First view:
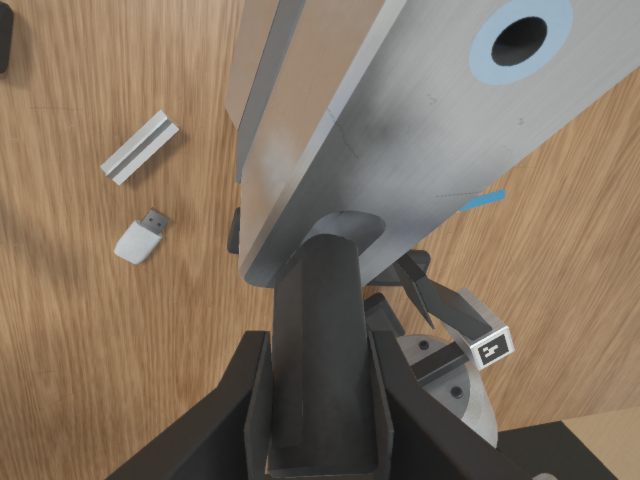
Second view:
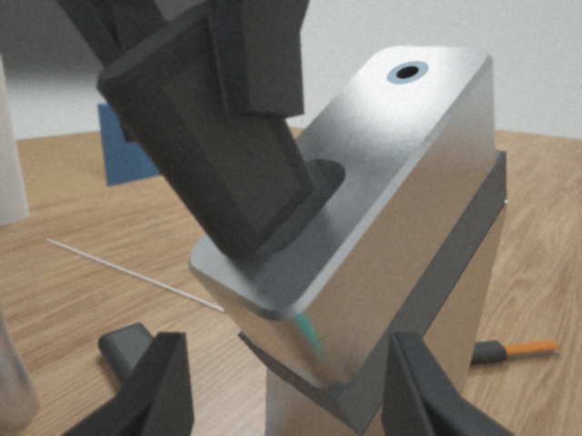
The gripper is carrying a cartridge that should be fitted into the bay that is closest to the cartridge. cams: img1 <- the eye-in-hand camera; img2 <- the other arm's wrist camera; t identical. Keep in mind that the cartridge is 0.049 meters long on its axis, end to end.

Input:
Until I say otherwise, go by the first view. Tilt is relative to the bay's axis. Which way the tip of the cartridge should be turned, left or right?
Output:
It should be turned to the left.
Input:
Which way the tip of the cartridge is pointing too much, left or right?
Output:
It points too much to the right.
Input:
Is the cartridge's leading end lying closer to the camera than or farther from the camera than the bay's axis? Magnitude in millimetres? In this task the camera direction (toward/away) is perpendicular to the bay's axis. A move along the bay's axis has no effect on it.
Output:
Farther, 5.0 mm
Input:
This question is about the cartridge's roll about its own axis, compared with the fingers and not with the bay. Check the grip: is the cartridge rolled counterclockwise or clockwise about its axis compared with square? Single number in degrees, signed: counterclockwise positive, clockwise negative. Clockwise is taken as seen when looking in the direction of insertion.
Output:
-26
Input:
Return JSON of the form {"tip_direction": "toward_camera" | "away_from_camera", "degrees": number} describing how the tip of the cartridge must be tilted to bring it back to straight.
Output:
{"tip_direction": "toward_camera", "degrees": 2}
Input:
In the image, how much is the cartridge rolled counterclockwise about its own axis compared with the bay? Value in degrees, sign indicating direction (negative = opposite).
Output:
-3
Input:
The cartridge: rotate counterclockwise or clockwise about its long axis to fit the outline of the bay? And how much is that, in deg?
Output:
Counterclockwise, 3°
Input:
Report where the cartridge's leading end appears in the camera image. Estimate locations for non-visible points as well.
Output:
(313, 261)
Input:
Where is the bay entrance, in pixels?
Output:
(332, 248)
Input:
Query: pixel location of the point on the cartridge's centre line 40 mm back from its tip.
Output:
(317, 426)
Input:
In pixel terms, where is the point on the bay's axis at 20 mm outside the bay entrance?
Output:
(340, 324)
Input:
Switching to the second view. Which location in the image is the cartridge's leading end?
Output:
(269, 217)
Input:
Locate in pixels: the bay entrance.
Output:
(292, 202)
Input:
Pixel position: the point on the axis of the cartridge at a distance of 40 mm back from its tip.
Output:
(186, 78)
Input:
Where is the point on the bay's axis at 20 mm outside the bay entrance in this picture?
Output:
(262, 143)
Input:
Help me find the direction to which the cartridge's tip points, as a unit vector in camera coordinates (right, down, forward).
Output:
[0.38, 0.67, 0.63]
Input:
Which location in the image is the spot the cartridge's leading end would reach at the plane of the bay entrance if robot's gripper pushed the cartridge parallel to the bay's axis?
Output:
(270, 218)
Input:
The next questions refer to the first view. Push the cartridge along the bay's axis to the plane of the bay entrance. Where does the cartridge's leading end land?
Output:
(313, 259)
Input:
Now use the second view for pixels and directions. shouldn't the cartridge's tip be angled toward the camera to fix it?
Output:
no
